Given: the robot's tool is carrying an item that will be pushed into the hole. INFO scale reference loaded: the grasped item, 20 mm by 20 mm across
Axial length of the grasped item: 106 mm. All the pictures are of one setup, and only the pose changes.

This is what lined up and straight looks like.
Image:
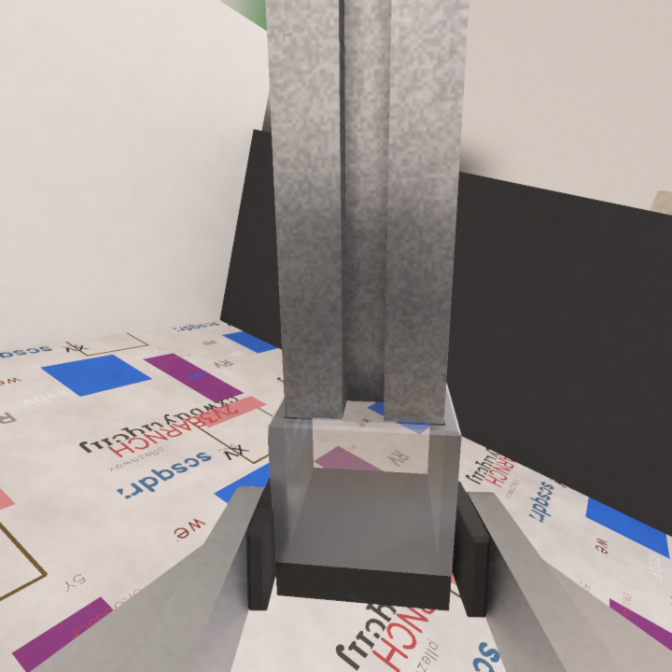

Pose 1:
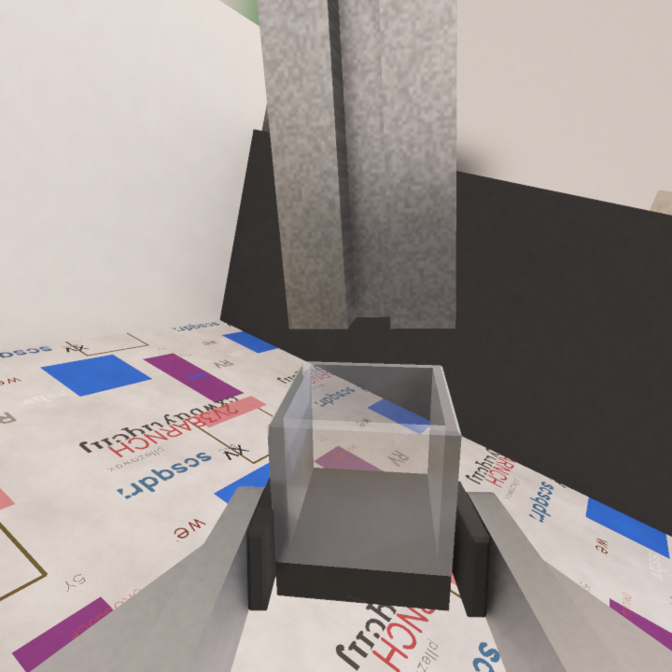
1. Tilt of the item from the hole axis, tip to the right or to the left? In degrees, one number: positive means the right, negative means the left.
3
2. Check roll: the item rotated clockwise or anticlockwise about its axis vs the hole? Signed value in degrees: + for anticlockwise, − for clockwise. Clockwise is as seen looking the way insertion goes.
-6
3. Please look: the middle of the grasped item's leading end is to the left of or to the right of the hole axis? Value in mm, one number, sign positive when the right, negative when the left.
2
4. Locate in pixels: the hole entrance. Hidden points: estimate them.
[367, 390]
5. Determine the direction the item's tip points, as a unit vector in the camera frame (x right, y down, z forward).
[0.07, 0.96, 0.28]

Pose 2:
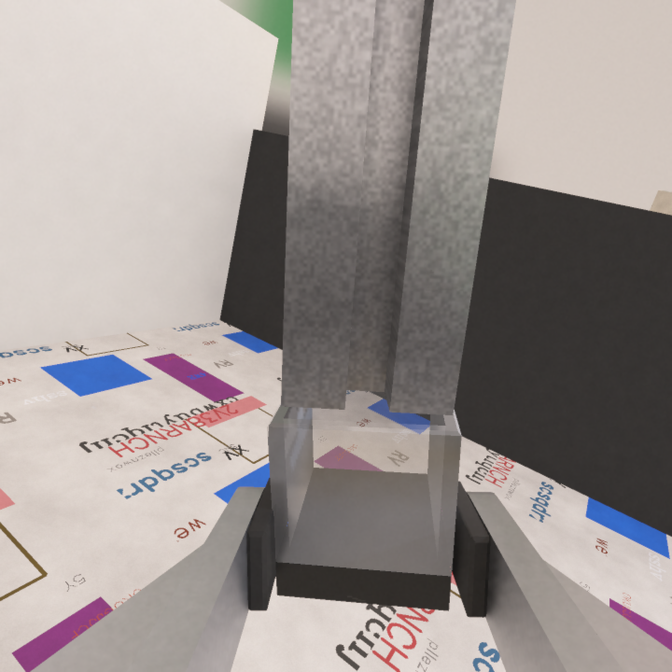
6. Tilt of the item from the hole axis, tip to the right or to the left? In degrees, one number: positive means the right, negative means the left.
-4
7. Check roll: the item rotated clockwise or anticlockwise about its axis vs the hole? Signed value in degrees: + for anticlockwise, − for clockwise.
8
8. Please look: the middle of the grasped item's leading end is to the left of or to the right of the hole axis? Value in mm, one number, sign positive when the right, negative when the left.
-1
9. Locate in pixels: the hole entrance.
[367, 390]
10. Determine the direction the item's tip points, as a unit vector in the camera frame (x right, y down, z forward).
[-0.06, 0.95, 0.30]

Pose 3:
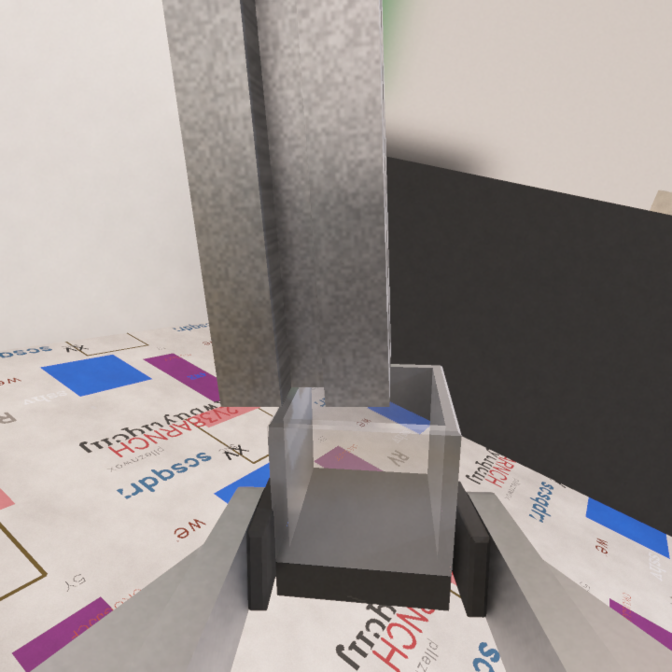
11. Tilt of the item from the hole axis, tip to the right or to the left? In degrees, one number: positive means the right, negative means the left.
3
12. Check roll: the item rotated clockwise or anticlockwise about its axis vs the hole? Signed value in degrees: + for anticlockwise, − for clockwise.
0
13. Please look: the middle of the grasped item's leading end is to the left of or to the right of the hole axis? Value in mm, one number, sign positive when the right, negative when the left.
-7
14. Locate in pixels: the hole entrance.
[367, 390]
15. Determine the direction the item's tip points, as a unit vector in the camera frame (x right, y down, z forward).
[0.06, 0.95, 0.30]

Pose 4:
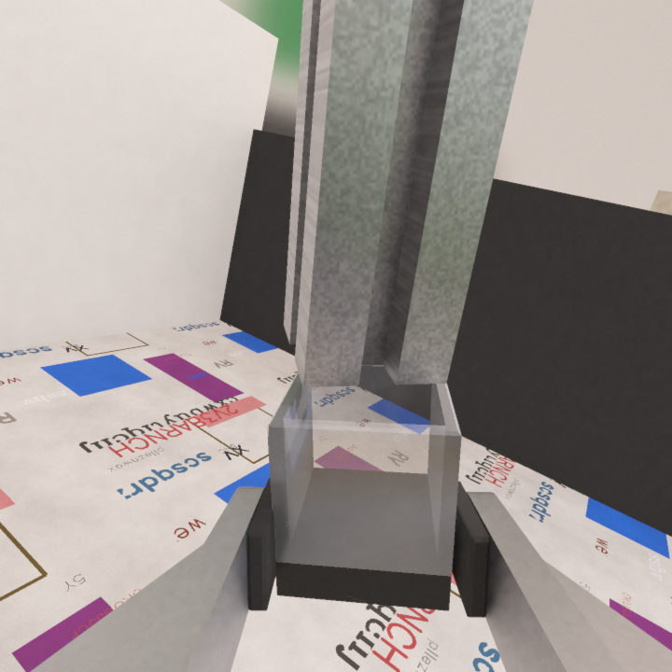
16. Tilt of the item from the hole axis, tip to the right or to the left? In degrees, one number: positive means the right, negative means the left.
-7
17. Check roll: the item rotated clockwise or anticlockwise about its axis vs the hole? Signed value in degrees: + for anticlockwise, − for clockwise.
20
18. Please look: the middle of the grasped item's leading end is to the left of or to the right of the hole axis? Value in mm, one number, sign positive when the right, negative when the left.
-1
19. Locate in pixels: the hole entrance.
[367, 390]
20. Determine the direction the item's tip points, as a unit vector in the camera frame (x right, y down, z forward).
[-0.10, 0.91, 0.41]

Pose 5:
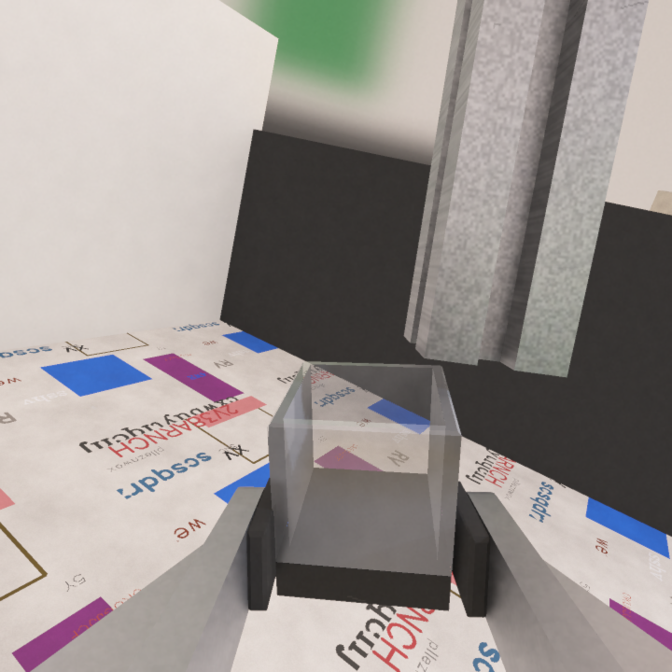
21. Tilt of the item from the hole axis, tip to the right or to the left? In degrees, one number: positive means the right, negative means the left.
-7
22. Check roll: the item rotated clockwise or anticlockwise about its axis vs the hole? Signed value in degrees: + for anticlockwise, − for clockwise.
6
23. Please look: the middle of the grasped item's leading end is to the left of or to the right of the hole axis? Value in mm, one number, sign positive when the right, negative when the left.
16
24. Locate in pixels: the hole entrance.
[367, 390]
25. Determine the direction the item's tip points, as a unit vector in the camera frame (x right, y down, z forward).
[-0.13, 0.98, 0.15]

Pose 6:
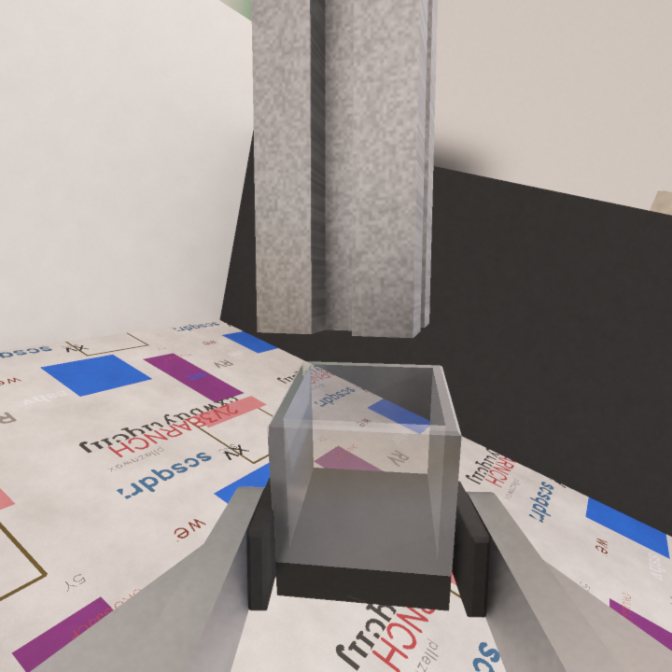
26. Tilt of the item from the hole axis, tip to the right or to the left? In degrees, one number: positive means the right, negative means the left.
0
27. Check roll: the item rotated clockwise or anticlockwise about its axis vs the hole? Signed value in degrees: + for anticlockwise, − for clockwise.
-10
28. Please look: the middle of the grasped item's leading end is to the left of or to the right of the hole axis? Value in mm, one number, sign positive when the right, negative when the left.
-2
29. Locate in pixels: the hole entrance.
[367, 390]
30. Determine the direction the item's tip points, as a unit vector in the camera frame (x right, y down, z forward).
[0.00, 0.99, 0.12]

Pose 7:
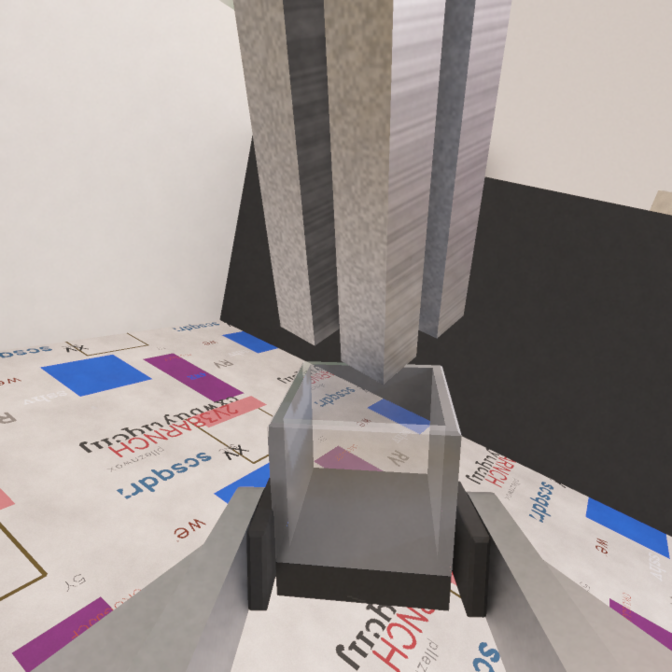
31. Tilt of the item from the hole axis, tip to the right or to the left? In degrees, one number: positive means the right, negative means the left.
0
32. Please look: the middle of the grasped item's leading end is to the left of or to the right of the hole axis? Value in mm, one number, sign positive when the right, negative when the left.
1
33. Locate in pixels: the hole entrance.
[367, 390]
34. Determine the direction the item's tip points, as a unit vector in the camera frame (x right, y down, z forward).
[0.04, 0.79, 0.62]
